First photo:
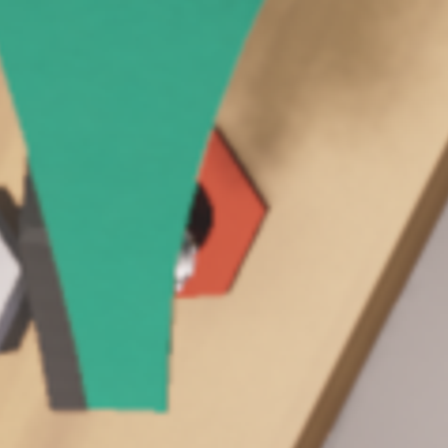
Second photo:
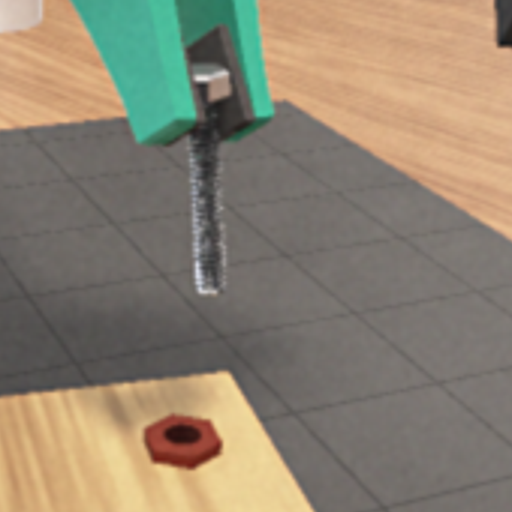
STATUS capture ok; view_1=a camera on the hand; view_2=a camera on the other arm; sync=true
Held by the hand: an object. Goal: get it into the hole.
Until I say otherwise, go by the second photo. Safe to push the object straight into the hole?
Not yet. Tilt the object's back end 5° right, pivoting on its tip. Shift the object 3.9 mm left and 3.3 mm toward the camera. Then slide it straight in.
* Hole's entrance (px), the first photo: (170, 215)
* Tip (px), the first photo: (157, 256)
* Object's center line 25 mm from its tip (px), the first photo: (23, 266)
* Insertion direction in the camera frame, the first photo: [0.16, -0.32, 0.93]
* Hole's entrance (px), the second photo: (182, 434)
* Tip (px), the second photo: (211, 289)
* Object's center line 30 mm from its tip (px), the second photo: (202, 113)
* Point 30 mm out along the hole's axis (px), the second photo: (188, 275)
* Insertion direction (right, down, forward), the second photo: [-0.03, 0.91, 0.41]
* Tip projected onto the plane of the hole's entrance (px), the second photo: (205, 424)
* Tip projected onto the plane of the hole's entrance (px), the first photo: (239, 219)

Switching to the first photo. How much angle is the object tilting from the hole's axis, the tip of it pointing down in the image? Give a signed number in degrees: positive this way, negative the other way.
4
